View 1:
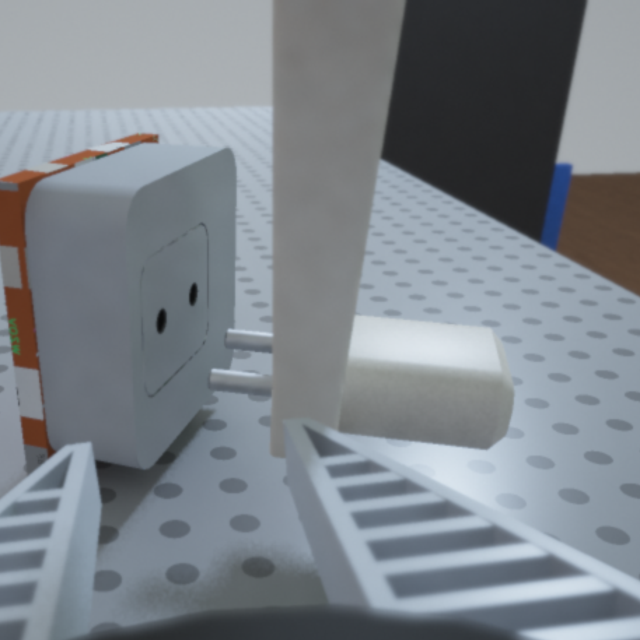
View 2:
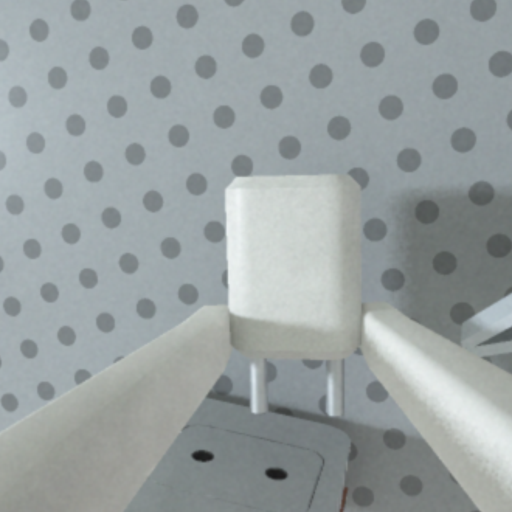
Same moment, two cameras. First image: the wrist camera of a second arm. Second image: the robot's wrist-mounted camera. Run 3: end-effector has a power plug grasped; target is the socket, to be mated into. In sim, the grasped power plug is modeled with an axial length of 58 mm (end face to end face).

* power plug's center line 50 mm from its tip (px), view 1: (459, 383)
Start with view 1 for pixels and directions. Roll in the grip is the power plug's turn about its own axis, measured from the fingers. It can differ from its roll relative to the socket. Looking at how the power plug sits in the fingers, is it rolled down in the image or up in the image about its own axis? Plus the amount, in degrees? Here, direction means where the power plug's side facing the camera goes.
up, 8°
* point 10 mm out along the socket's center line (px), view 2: (244, 427)
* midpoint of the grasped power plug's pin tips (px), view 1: (217, 358)
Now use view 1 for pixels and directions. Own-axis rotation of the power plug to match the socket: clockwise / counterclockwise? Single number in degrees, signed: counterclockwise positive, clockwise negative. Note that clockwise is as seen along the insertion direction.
-4
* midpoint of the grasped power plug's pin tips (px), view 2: (297, 413)
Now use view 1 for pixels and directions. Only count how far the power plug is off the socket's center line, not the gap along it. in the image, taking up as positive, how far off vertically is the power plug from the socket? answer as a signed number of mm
-10 mm
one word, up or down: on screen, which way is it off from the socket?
down
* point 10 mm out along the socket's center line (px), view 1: (219, 312)
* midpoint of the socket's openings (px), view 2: (239, 464)
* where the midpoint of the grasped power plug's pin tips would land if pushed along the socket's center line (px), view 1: (158, 349)
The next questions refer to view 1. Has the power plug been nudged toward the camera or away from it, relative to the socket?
Toward it
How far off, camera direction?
8 mm too close to the camera.
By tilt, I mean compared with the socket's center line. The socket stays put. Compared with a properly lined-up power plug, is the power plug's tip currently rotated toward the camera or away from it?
The tip is rotated 9° toward the camera.
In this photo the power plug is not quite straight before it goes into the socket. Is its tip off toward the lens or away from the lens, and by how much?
Toward the lens, 9°
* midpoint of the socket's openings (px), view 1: (178, 307)
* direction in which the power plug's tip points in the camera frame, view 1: [-0.98, -0.12, 0.15]
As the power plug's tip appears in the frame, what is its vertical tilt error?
Tip tilted down
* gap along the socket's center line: 14 mm
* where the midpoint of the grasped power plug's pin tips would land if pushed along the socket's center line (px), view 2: (290, 464)
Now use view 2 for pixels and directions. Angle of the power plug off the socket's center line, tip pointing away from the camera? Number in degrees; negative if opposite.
-4
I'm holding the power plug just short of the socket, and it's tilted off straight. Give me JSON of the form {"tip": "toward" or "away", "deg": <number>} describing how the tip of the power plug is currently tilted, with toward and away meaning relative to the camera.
{"tip": "toward", "deg": 4}
